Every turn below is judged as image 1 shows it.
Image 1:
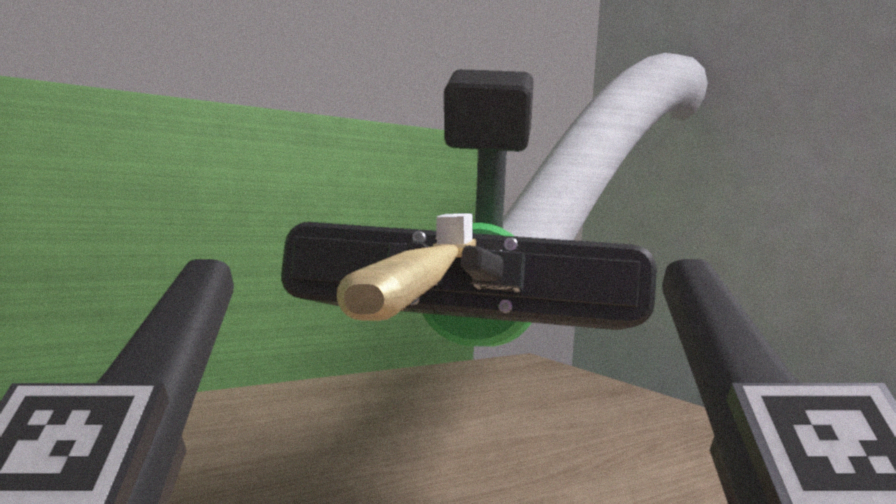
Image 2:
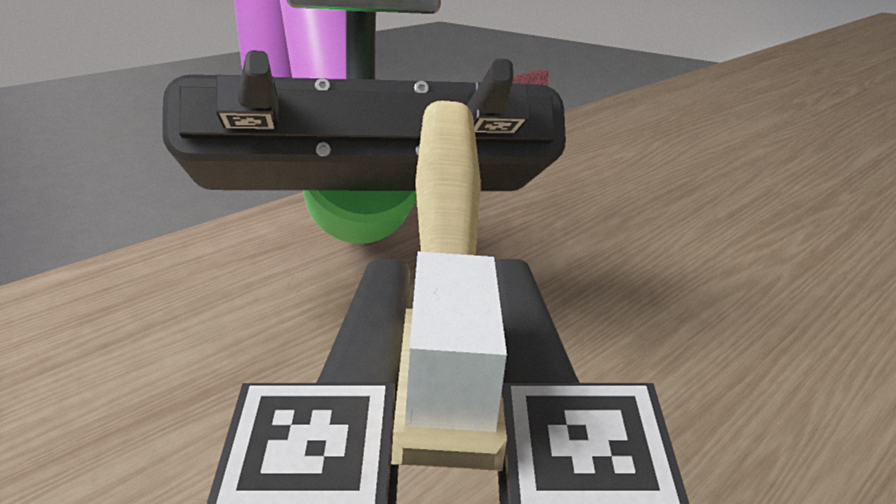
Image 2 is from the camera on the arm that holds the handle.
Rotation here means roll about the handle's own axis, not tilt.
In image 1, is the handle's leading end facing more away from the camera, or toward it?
Toward

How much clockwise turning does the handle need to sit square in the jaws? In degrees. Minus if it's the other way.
5

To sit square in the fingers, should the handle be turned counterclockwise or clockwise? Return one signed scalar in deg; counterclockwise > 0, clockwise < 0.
-5
